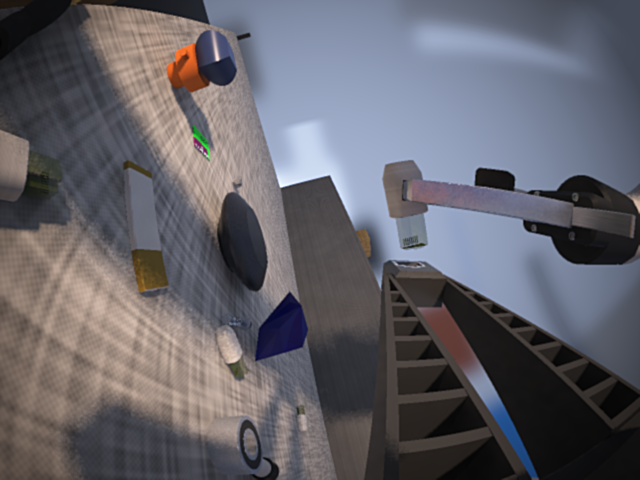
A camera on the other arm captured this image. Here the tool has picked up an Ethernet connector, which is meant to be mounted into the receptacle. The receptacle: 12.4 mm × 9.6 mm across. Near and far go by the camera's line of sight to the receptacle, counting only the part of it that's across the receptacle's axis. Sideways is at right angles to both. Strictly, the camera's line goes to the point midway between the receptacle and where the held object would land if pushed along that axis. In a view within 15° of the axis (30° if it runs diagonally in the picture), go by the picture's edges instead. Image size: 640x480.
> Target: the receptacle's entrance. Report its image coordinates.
(408, 263)
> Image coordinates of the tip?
(414, 246)
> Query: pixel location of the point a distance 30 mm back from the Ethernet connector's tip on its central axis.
(403, 181)
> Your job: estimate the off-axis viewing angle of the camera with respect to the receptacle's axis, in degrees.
77.5°
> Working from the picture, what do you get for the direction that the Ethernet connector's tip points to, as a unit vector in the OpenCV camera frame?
[0.22, 0.96, 0.20]
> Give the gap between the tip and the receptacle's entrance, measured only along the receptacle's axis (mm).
8.9 mm
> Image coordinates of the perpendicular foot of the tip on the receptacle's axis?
(410, 245)
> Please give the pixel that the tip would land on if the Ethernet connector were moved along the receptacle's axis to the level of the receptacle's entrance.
(412, 265)
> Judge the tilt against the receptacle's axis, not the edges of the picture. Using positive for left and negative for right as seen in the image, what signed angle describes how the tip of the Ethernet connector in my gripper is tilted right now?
-13.7°
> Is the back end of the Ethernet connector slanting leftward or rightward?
It slants leftward.
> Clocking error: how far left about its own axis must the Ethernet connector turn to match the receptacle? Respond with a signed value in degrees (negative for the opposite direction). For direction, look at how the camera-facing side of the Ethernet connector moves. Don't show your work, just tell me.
+5.5
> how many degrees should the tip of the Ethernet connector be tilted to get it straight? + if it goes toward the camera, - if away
+5.9°
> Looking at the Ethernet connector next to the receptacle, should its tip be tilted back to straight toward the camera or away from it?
Its tip should be tilted back toward the camera.
